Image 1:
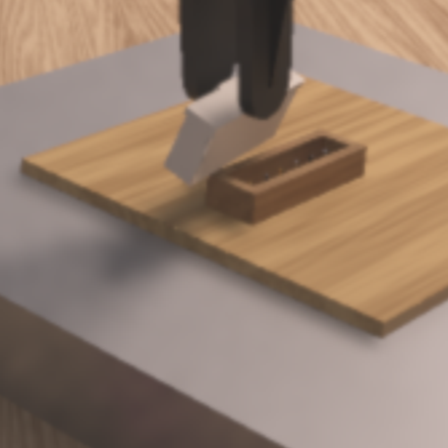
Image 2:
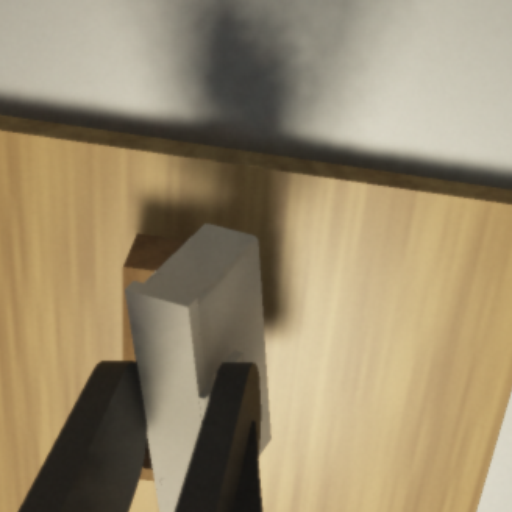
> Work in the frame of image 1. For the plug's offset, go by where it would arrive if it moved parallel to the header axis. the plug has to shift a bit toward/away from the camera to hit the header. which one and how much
away, 5.4 mm

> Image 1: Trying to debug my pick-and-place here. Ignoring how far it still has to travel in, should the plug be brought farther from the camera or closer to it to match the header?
Farther

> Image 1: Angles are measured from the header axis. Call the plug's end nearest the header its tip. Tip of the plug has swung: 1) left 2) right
1

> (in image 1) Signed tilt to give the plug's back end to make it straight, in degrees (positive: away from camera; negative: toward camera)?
+11°

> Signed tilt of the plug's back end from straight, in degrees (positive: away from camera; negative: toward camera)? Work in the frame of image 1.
-11°

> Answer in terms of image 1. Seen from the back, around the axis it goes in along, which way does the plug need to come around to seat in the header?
Clockwise

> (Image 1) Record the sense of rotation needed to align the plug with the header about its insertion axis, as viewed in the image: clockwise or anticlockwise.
clockwise

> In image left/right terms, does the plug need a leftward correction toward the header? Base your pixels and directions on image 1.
No

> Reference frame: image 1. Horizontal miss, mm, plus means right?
-16.8 mm

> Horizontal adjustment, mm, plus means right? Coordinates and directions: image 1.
16.8 mm
